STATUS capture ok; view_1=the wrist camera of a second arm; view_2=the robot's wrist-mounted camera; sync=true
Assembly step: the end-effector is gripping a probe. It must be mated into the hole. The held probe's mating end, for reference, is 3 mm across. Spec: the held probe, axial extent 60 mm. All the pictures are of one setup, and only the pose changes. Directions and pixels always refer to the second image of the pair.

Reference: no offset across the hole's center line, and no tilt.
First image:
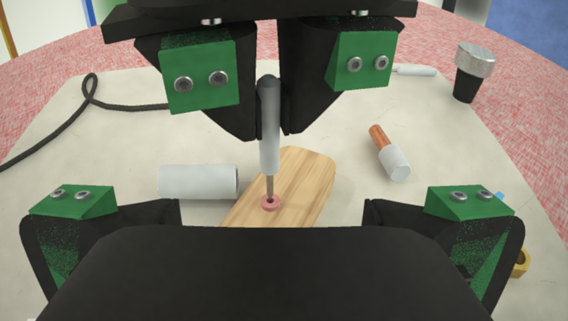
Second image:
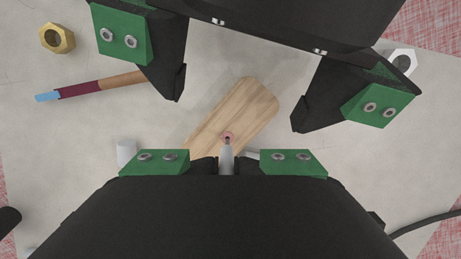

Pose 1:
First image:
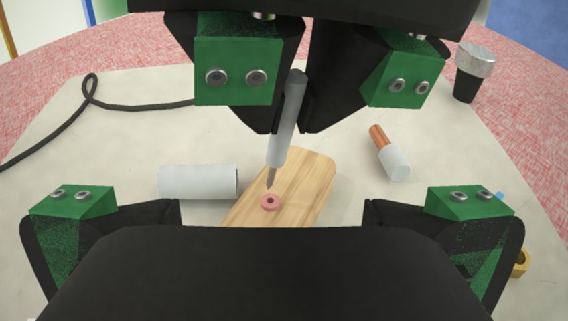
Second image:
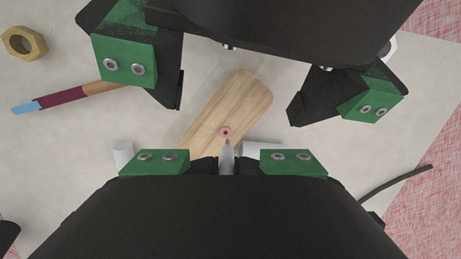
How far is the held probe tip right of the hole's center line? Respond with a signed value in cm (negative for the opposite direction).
0.04
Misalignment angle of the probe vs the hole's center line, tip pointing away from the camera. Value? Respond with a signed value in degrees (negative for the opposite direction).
10
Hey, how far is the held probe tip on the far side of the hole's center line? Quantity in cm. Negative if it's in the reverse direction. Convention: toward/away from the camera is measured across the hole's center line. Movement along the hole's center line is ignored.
0.14

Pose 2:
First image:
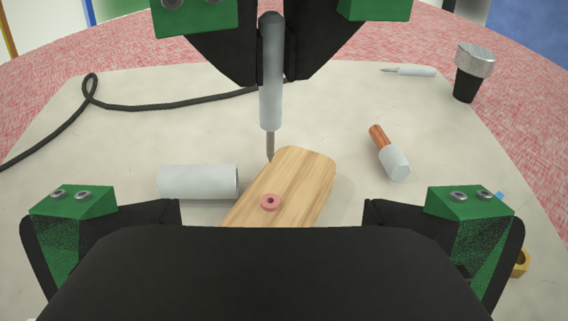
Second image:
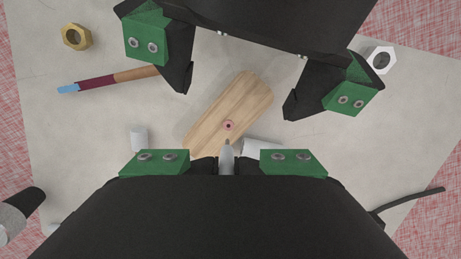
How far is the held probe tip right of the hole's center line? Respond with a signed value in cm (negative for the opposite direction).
-0.04
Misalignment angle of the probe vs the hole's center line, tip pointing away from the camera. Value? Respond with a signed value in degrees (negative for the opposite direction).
3
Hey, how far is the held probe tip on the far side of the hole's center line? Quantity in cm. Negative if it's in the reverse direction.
0.08

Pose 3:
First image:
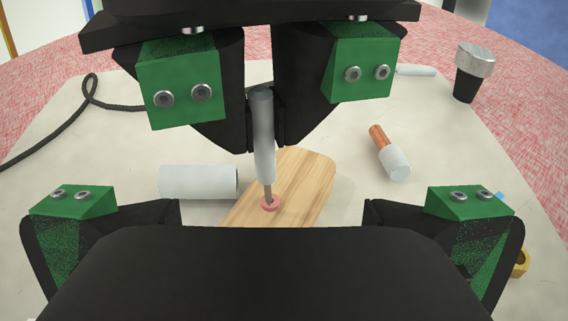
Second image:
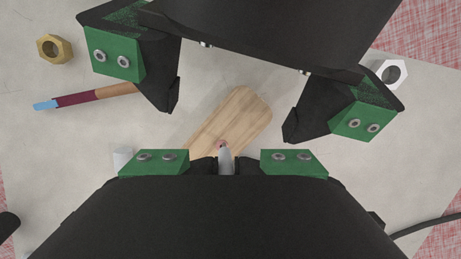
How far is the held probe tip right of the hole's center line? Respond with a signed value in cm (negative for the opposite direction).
0.11
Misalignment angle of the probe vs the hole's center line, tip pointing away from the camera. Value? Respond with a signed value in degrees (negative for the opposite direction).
4
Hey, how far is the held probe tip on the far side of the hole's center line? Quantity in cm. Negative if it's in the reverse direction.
-0.39
